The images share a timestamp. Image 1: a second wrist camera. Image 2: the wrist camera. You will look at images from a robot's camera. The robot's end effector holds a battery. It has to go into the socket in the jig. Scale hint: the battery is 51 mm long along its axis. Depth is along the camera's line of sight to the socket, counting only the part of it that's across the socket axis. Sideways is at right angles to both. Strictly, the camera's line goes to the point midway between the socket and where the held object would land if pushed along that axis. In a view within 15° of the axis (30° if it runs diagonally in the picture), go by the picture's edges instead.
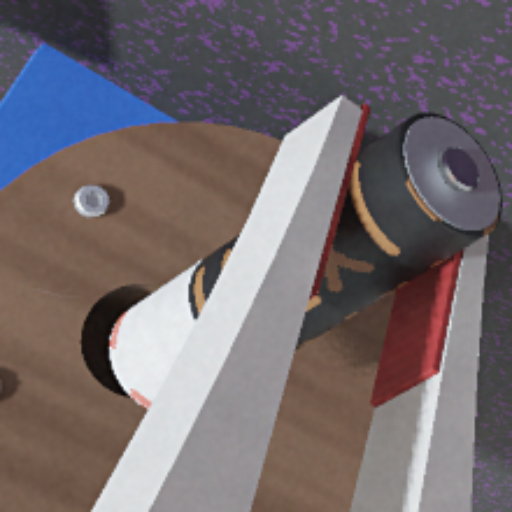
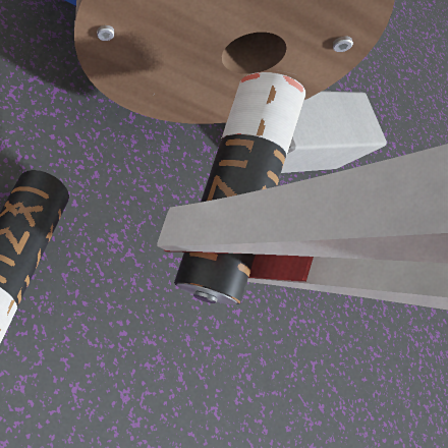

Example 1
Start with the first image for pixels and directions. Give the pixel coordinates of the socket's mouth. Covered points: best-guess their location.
(141,340)
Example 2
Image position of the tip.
(164,359)
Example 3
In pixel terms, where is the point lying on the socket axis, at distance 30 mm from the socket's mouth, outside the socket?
(233,298)
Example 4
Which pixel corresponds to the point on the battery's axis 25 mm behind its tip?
(298,273)
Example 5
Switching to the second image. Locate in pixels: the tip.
(272,87)
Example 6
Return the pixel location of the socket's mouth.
(253,54)
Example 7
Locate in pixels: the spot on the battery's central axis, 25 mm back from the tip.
(240,188)
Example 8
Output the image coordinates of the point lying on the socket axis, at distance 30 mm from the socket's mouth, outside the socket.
(261,159)
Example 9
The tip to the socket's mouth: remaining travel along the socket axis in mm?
13.5 mm
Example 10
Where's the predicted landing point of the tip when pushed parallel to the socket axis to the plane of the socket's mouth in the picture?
(268,41)
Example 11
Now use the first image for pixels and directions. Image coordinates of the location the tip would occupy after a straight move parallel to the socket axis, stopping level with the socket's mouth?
(126,375)
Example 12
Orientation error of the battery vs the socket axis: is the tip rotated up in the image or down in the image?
Down
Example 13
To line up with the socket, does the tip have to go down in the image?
No
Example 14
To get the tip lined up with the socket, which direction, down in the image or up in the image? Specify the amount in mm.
3.3 mm up
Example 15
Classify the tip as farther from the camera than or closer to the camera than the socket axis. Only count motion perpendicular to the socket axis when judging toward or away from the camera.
Closer
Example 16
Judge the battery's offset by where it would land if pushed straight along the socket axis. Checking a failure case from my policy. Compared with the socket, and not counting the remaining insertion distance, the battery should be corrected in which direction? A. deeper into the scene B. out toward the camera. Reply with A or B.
A
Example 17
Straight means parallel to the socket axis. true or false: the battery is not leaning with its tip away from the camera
true
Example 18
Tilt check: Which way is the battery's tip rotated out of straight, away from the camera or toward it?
The tip is rotated 20° toward the camera.
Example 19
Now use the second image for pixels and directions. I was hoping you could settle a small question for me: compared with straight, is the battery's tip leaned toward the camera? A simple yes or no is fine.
Yes
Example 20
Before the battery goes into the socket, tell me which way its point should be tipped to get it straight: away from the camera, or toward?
Away
